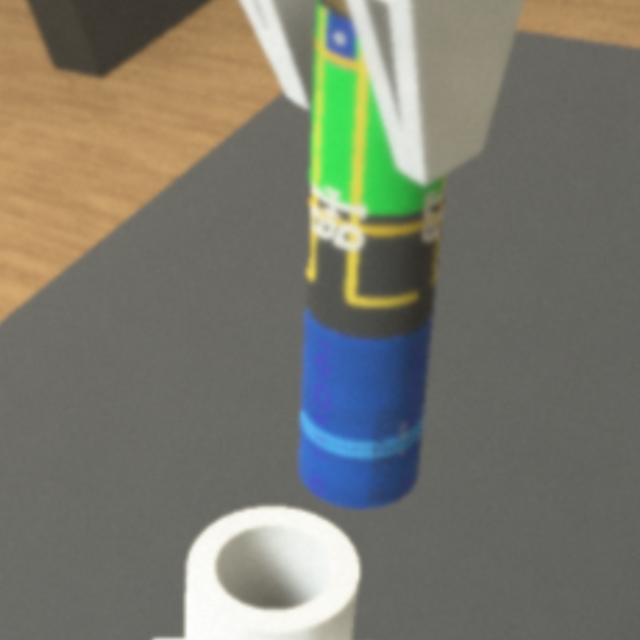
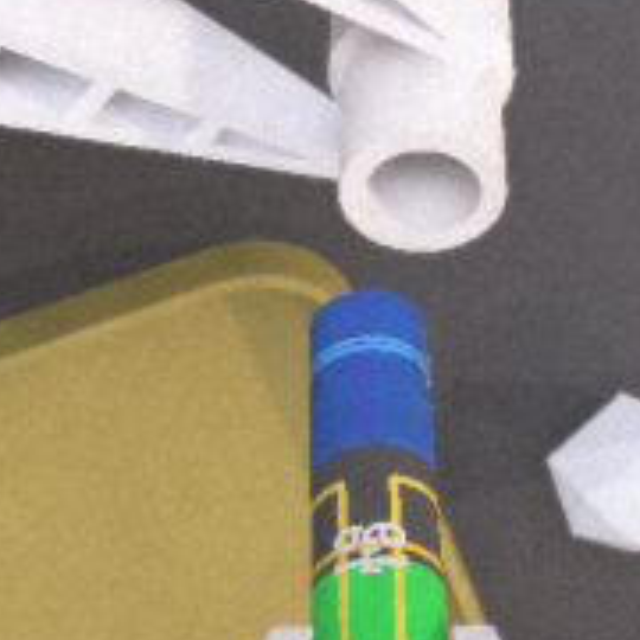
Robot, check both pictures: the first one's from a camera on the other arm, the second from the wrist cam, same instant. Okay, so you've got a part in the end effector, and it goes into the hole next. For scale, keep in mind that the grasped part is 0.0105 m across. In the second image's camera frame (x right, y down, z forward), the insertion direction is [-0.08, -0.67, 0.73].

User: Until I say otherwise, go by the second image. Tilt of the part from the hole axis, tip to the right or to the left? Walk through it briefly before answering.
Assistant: Tip at (367, 326)
30 mm back along its center line: (378, 610)
If it were straight, that would be at (362, 612)
The difference has a component of 15.4 px to the right
At about 12.82 px/mm, that's 15.4 / 12.82 = 1.2 mm
Its back end leans asin(1.2 / 30) = 2° that way, so its tip points to the left
Final answer: Left
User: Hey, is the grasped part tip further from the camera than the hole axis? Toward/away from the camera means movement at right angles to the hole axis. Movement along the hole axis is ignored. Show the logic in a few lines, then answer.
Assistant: The second image: tip at (367, 326), hole at (423, 193)
The first image: tip at (358, 472), hole at (274, 566)
Let g be the gap along the axis, d the offset away from the second image's camera, and s the offset to the right in the second image
s ≈ -5.1 mm
In the second image it looks 12.0 mm out along the axis: 0.69 g + 0.72 d + 0.02 s = 12.0
In the first image it looks 6.8 mm across the axis (right is positive): 0.76 d - 0.65 s = 6.8
Solving: g = 12.8 mm, d = 4.6 mm
Final answer: Yes
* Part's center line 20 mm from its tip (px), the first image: (371, 278)
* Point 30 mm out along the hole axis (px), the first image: (292, 297)
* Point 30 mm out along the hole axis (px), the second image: (426, 445)
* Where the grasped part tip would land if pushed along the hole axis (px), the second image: (369, 227)
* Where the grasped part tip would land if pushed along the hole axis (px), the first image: (347, 577)
